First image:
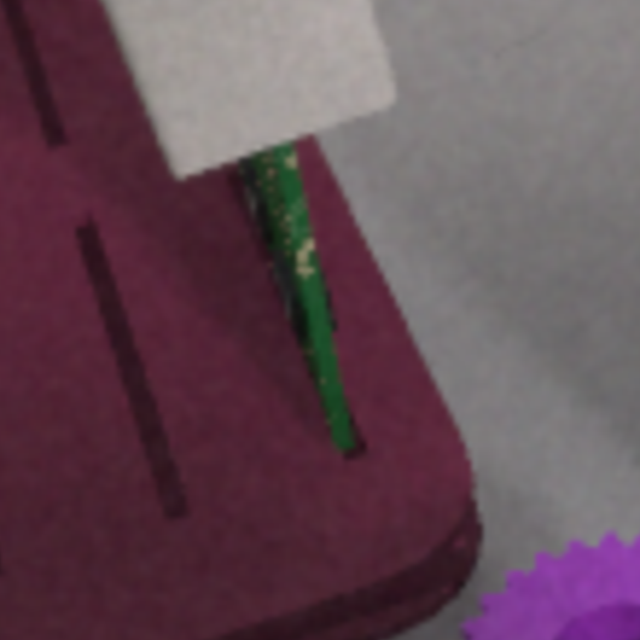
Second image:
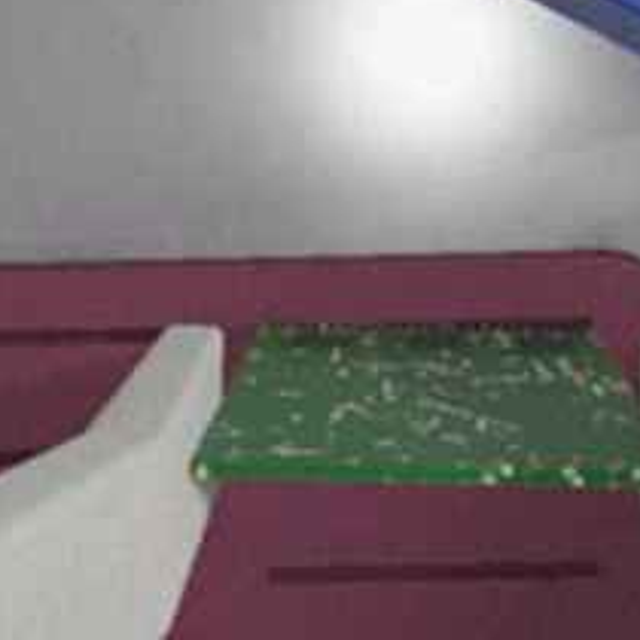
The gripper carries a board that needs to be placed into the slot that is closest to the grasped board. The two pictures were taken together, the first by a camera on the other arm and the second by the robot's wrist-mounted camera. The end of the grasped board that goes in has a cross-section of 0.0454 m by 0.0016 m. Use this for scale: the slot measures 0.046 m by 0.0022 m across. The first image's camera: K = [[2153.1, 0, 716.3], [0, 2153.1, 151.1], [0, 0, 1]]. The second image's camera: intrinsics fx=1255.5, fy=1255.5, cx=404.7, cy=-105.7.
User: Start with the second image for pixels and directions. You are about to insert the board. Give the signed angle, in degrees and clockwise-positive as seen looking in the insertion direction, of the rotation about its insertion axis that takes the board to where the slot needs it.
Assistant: -3°
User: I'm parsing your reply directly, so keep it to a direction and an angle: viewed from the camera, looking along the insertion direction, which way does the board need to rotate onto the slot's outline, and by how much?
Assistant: counterclockwise 3°
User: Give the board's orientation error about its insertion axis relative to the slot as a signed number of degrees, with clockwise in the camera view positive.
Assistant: 3°
